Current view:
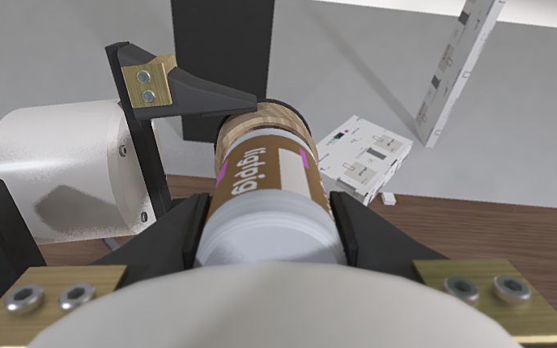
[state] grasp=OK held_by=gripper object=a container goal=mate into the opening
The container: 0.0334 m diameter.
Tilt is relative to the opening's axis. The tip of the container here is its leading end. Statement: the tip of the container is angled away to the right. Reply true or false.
true

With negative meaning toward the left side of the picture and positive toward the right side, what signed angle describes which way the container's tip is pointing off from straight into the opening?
+4°

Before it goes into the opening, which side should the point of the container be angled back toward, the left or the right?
It should be angled back toward the left.

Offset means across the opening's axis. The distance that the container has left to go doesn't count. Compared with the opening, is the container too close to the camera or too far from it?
Too close

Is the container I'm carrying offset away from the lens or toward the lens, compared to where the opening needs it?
It's offset toward the lens.

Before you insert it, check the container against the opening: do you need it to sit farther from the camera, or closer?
Farther

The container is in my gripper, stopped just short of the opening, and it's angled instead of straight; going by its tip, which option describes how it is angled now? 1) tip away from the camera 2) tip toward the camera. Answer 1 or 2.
1

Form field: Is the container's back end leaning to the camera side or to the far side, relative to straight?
The back end leans 2° to the camera side.
